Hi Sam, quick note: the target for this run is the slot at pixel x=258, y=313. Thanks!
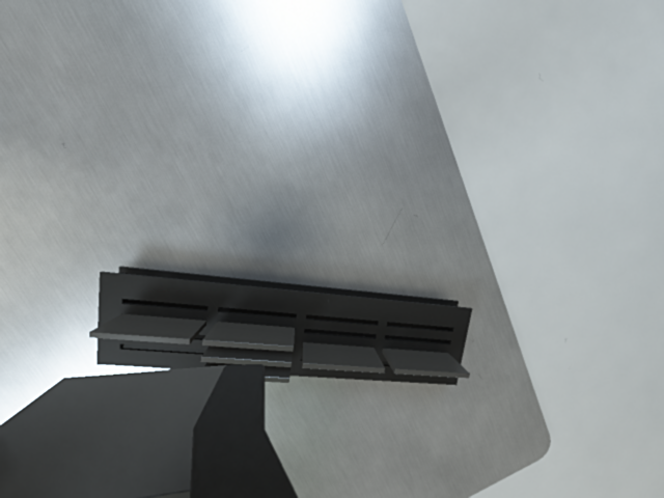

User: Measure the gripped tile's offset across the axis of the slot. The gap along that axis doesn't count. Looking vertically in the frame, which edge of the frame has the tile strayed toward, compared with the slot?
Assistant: The top edge

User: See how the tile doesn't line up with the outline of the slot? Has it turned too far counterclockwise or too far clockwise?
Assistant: counterclockwise

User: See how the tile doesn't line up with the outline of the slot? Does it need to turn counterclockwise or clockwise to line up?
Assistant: clockwise

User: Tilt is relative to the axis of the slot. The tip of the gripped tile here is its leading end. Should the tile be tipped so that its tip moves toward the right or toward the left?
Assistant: Its tip should move toward the right.

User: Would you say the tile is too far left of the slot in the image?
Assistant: Yes
